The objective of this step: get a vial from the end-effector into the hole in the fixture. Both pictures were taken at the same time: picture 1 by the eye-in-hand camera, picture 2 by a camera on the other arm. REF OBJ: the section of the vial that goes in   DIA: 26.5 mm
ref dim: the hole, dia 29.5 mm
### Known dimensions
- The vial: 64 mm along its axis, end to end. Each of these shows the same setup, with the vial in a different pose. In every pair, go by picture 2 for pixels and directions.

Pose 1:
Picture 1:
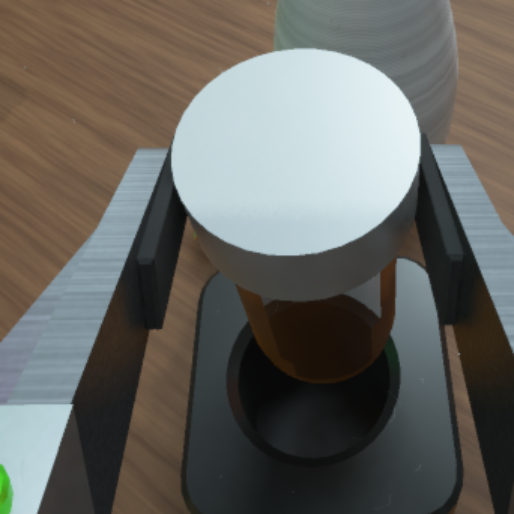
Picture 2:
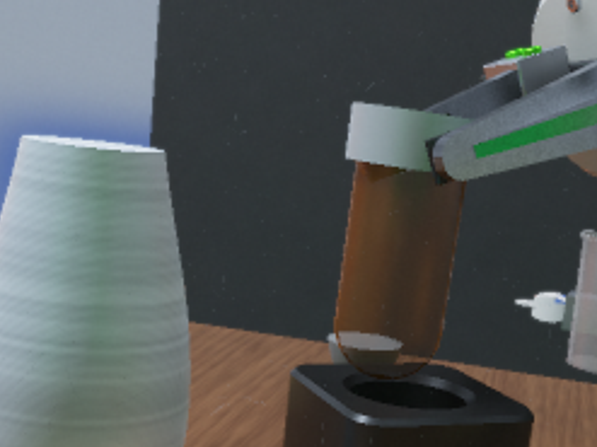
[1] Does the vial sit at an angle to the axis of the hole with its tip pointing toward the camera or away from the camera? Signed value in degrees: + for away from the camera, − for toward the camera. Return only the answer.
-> -0.6
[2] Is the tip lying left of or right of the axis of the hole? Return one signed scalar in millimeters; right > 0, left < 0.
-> -7
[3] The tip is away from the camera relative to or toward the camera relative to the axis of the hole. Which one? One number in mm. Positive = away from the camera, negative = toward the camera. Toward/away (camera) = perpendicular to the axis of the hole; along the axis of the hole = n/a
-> -1
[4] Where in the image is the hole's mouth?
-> (409, 389)
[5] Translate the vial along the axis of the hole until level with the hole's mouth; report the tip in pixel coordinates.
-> (380, 386)
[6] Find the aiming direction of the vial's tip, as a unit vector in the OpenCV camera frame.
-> [-0.15, 0.97, 0.20]

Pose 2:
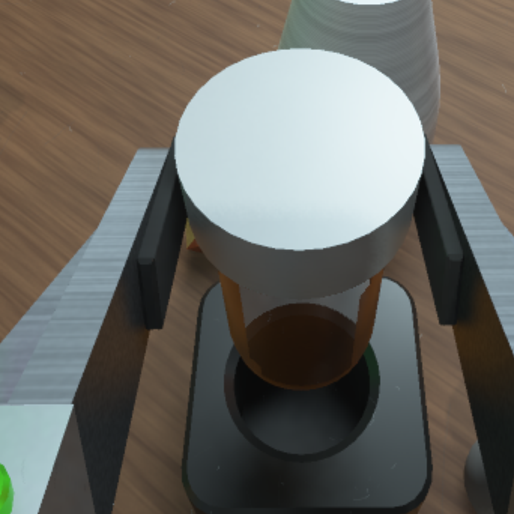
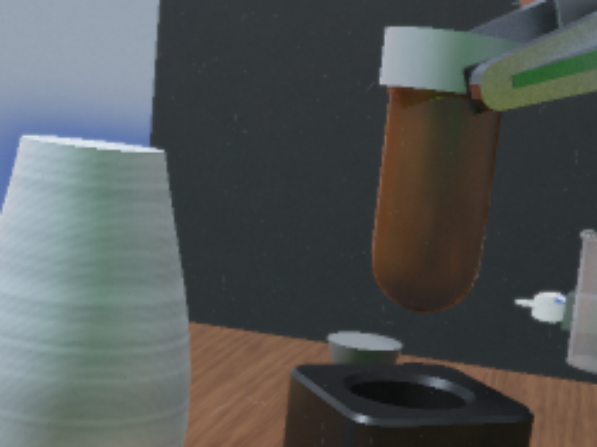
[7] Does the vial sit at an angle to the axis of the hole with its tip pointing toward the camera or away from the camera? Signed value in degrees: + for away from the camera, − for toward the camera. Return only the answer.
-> 0.0
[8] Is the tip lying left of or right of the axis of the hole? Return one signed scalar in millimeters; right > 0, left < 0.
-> 0
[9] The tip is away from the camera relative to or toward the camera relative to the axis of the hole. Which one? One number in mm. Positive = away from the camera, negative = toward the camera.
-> 0
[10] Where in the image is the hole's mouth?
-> (409, 389)
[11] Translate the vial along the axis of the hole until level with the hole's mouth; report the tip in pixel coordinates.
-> (409, 389)
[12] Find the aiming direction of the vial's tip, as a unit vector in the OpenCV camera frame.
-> [-0.12, 0.97, 0.21]

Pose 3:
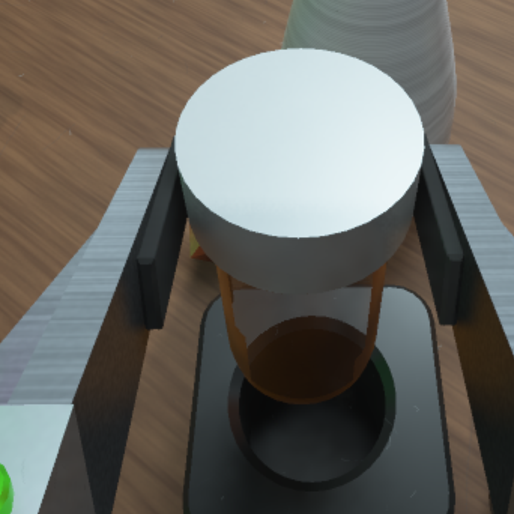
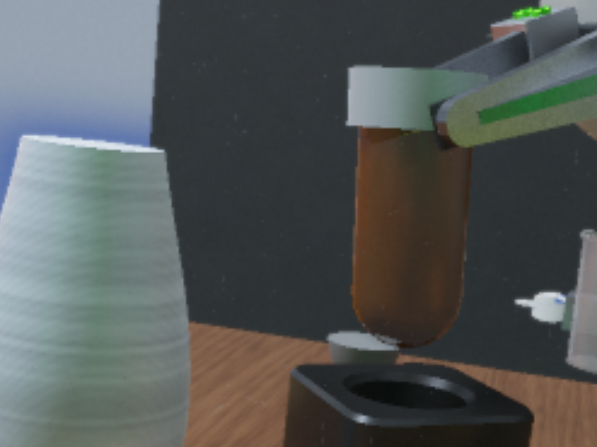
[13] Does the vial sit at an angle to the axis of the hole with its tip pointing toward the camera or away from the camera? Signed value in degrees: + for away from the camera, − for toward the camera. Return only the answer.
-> 0.7
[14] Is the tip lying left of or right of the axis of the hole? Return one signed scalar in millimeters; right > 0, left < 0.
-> -3
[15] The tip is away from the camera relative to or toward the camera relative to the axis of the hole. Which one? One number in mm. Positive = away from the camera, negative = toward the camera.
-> -3
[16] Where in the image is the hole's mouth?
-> (409, 389)
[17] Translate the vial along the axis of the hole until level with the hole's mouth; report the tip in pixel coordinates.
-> (398, 391)
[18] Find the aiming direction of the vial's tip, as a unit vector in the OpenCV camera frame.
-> [-0.05, 0.97, 0.22]
